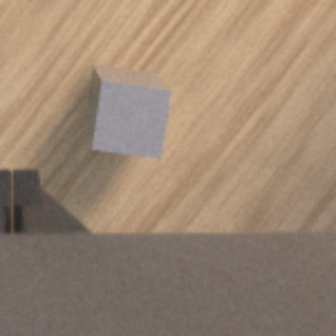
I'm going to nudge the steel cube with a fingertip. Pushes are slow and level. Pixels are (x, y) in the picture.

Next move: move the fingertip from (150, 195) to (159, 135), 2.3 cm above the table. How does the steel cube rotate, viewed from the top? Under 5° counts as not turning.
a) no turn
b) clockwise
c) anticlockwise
c
